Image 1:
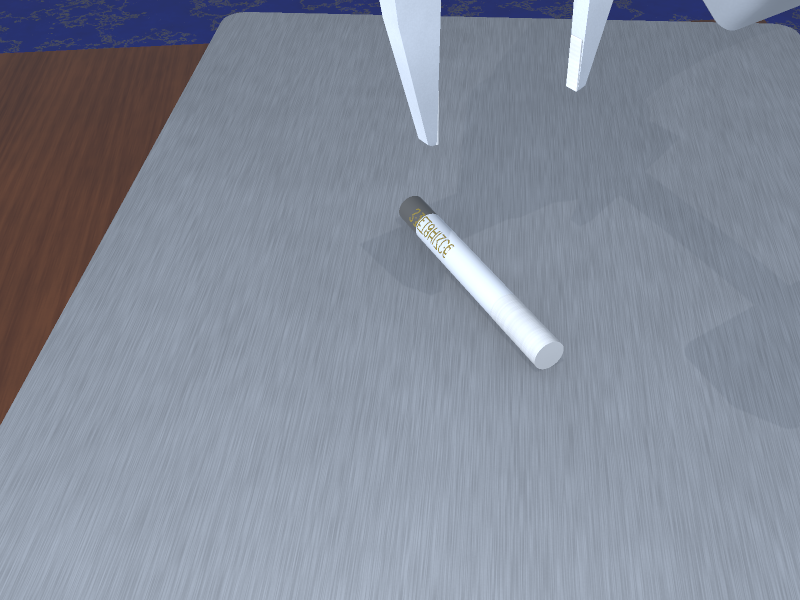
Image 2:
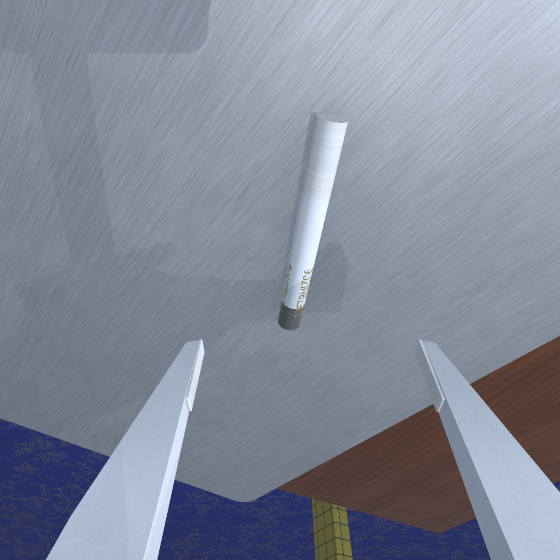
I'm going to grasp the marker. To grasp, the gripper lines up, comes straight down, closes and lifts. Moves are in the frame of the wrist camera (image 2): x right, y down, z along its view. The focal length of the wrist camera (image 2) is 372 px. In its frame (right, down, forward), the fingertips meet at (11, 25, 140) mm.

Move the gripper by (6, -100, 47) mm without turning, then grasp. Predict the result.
It's held firmly, and lifts cleanly.

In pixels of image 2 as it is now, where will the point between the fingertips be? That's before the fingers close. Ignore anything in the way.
(313, 130)

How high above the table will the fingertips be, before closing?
8 mm

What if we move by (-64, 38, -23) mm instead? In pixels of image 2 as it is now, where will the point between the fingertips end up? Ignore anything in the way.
(113, 479)

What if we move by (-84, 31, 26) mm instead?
(115, 404)
